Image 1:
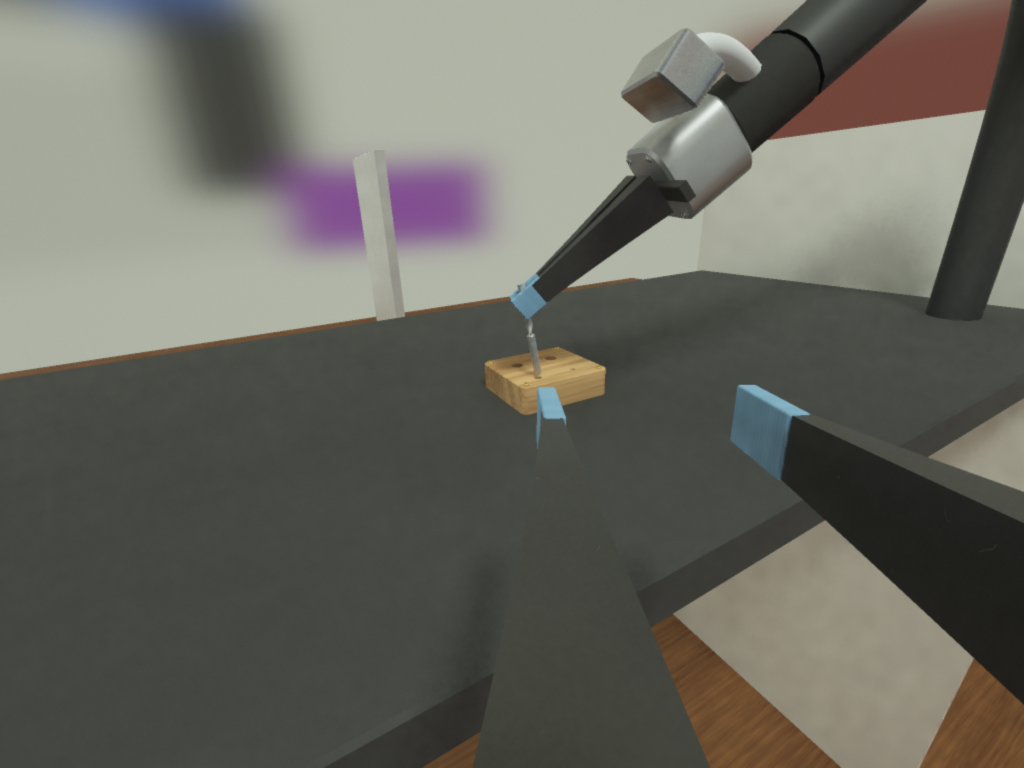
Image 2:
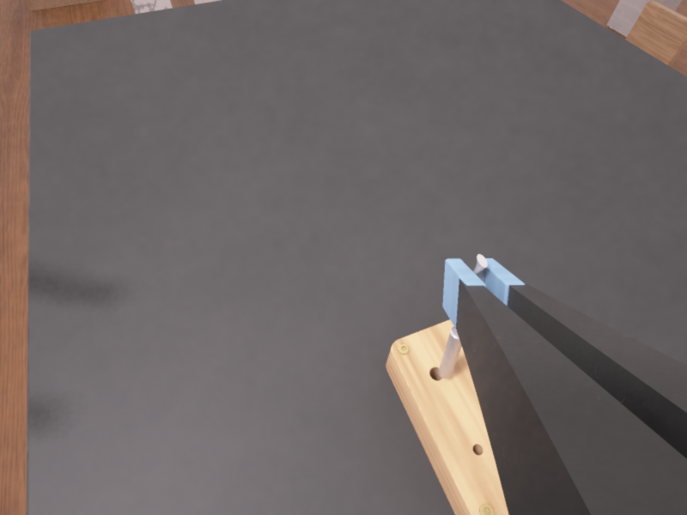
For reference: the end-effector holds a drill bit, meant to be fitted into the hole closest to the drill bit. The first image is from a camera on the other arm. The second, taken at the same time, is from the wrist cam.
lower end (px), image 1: (537, 372)
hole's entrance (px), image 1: (537, 377)
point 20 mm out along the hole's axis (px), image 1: (537, 352)
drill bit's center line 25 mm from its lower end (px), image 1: (532, 342)
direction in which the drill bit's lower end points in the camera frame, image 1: [0.21, 0.88, 0.42]
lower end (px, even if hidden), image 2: (444, 373)
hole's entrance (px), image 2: (436, 373)
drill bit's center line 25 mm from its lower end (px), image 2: (455, 341)
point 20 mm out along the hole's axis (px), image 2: (447, 356)
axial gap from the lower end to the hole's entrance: 2.7 mm
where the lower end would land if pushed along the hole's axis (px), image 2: (443, 375)
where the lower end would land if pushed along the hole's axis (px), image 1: (538, 376)
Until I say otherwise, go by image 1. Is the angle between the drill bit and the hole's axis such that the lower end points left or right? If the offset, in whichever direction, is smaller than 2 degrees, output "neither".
right
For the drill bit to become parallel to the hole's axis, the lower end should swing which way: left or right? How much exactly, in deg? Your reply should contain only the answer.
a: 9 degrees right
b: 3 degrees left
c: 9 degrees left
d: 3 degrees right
c
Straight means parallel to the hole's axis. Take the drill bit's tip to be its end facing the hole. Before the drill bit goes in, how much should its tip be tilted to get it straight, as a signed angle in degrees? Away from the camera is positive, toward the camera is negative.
-4°
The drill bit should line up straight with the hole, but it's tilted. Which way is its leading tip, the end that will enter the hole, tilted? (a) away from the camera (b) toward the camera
a
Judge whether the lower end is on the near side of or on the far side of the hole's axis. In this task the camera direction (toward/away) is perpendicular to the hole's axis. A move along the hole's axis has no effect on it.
far side
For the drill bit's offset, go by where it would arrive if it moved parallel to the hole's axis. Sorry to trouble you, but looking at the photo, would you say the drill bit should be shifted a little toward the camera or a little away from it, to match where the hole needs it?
toward
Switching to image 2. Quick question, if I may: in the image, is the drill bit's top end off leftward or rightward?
It is off 2° leftward.
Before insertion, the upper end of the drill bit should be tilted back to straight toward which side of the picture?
Right
